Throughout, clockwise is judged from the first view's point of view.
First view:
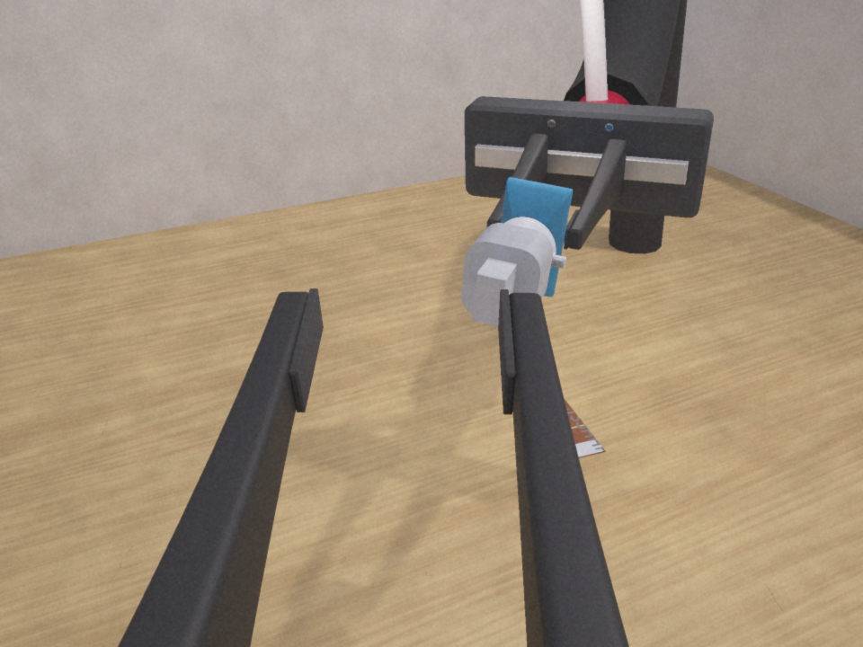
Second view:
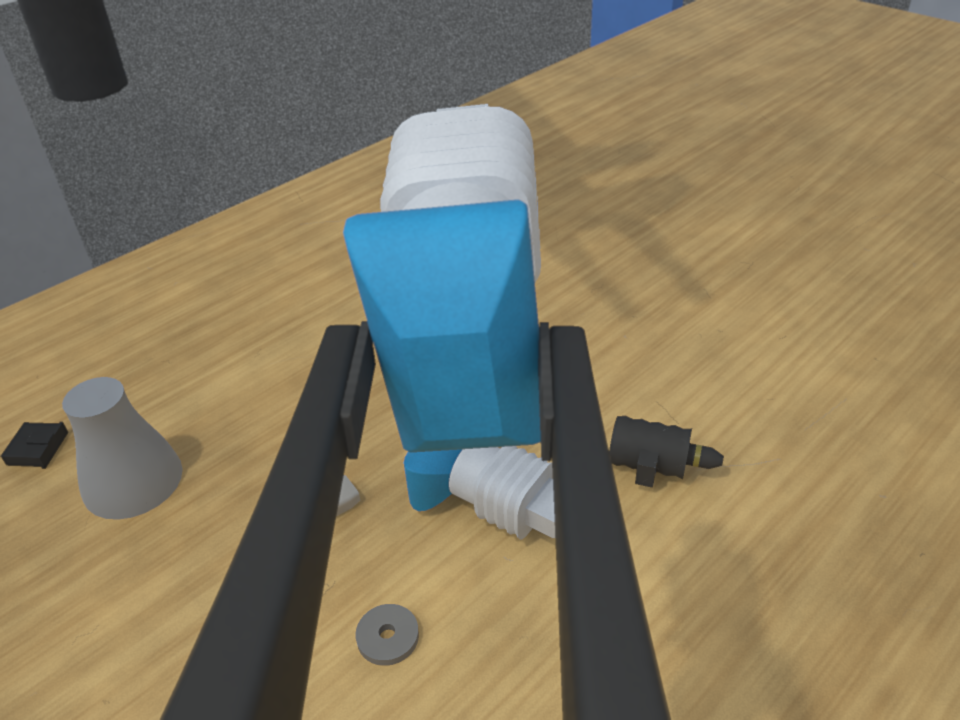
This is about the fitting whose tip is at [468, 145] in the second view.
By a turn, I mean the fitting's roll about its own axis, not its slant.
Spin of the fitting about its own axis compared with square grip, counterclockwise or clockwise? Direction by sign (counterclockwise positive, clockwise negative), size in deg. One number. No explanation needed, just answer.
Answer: -6

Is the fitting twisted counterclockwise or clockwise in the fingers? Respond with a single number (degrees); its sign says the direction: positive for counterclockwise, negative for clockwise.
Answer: -6
